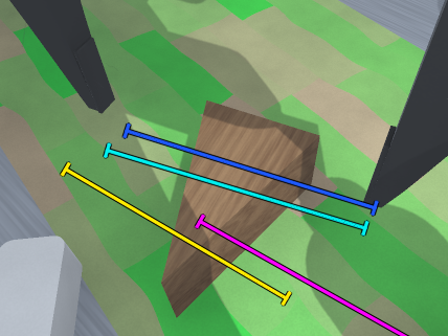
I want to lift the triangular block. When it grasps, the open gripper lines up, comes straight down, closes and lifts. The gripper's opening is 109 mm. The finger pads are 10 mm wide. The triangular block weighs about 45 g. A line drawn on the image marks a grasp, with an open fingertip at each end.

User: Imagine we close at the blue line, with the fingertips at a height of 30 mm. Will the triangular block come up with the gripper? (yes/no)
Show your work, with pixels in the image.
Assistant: Open fingertips: [126, 130] and [374, 208]
Way in: clear.
The fingers overlap it by 4 mm from their tips.
Width at the pads: 39 mm
Once gripped, the pads press on it about 20° from head-on.
Weight: about 45 g
Center of mass: [235, 188], 3 mm horizontally from the middle of where it's gripped
The pads can hold that.
Answer: yes
